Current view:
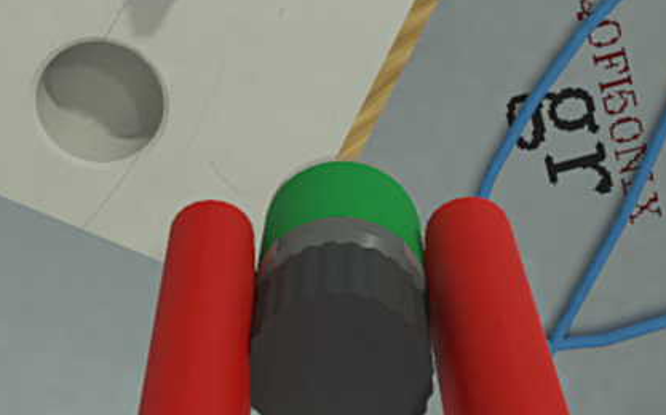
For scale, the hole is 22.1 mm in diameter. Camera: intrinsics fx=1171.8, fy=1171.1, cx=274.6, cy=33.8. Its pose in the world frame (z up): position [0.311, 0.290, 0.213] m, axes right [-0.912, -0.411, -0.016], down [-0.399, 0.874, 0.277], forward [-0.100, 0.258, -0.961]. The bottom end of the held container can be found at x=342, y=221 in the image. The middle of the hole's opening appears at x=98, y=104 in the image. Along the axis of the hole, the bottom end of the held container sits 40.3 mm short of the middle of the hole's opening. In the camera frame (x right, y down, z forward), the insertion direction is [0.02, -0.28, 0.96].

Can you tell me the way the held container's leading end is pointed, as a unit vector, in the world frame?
[-0.05, 0.00, -1.00]
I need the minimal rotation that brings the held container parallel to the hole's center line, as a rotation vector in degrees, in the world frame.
[0, -3, 0]
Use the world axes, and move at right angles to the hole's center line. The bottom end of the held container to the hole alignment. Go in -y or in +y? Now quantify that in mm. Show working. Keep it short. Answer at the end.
Move right ≈ -39.7 mm, along [-0.97, -0.23, 0.00]
Move away from the camera ≈ 5.0 mm, along [-0.23, 0.97, 0.00]
y: -39.7 × -0.23 + 5.0 × 0.97 = 14.0 mm
Final answer: +y, 14.0 mm
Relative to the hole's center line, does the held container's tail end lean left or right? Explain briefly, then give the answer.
Leading end at x=342, y=221
30 mm back along its center line: x=340, y=331
If it were straight, that would be at x=352, y=335
The difference has a component of 13.5 px left
At about 8.81 px/mm, that's 13.5 / 8.81 = 1.5 mm
Its tail end leans asin(1.5 / 30) = 3° that way, so its leading end points right
Final answer: left
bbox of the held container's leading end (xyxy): [280, 164, 404, 277]
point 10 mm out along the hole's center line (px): x=89, y=125
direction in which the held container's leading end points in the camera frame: [0.06, -0.26, 0.96]
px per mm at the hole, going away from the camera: 5.5
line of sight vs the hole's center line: 22°
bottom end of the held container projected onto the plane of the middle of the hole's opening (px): x=333, y=120
